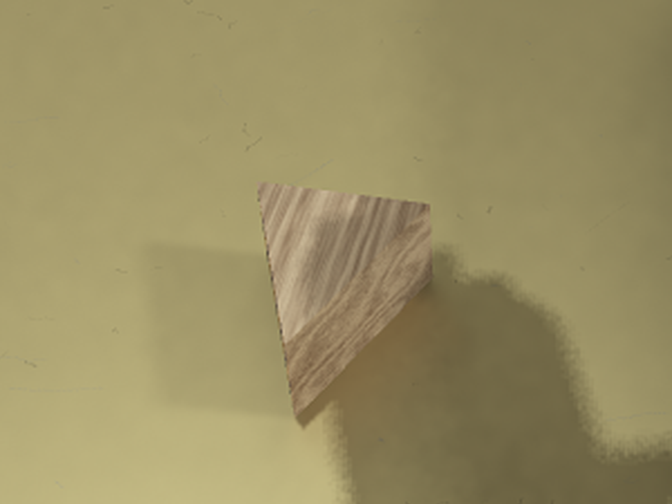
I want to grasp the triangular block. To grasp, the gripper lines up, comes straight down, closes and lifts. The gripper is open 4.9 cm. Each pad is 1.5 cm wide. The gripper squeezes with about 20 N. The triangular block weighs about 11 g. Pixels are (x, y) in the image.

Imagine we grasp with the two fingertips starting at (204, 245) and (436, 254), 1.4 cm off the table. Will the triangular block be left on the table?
No
